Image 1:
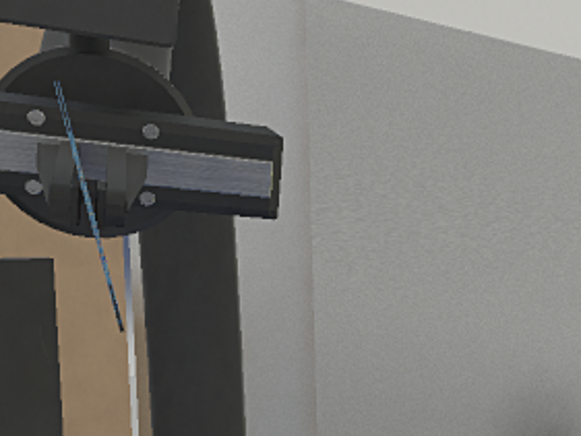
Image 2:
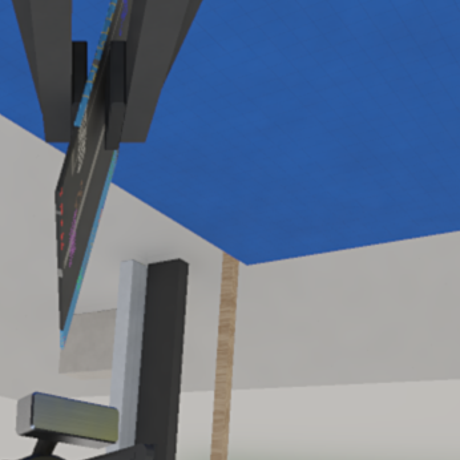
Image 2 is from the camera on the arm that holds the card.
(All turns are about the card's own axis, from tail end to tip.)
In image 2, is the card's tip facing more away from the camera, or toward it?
away

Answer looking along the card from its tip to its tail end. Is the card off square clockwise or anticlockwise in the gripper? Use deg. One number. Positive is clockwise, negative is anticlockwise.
-15.3

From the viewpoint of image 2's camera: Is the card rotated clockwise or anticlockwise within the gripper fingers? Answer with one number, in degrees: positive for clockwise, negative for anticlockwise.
15.3

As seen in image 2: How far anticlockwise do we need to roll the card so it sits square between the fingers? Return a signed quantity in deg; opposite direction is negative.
15.3
